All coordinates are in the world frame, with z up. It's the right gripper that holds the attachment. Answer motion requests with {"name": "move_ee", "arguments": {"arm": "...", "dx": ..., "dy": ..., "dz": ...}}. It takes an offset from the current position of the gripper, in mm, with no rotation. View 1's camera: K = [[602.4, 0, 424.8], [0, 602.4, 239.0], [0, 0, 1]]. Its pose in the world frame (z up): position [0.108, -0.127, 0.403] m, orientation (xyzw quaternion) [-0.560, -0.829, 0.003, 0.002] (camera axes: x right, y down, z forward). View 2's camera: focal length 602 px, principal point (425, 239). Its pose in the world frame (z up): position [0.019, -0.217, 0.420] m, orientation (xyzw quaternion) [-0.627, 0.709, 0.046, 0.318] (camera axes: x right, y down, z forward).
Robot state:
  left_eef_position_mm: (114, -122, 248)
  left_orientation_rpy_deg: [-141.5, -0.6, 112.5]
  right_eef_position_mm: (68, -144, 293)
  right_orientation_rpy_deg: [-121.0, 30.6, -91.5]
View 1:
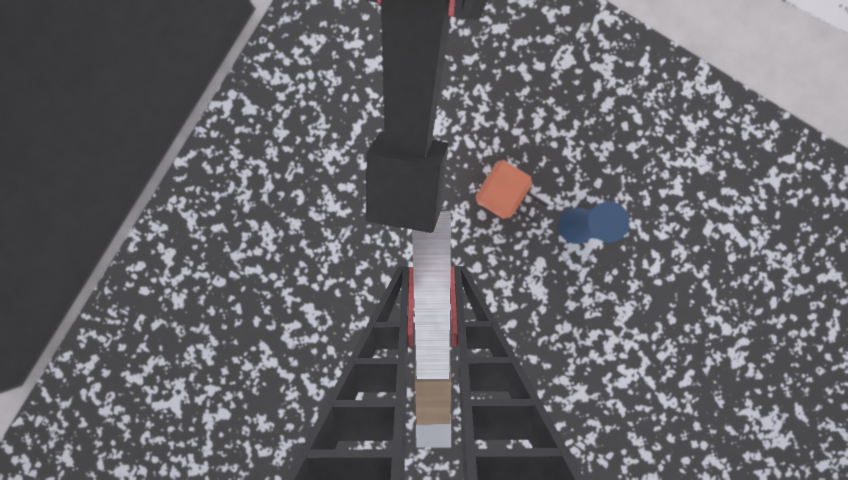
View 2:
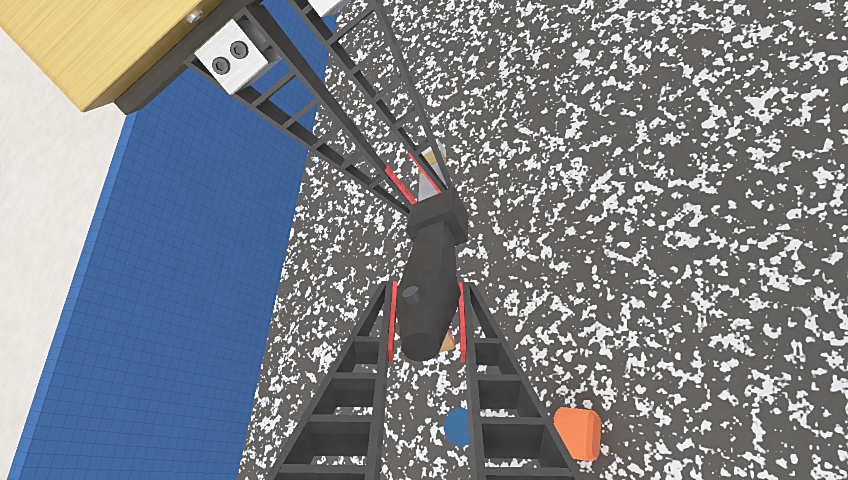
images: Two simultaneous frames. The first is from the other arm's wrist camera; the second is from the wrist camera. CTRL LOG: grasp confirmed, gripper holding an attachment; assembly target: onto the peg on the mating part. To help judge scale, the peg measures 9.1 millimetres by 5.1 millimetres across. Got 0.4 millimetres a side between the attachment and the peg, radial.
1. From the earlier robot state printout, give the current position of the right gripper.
(68, -144, 293)
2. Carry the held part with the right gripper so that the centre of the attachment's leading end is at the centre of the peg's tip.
{"name": "move_ee", "arguments": {"arm": "right", "dx": -2, "dy": 6, "dz": -5}}
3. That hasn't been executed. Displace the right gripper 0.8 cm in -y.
{"name": "move_ee", "arguments": {"arm": "right", "dx": 0, "dy": -8, "dz": 0}}
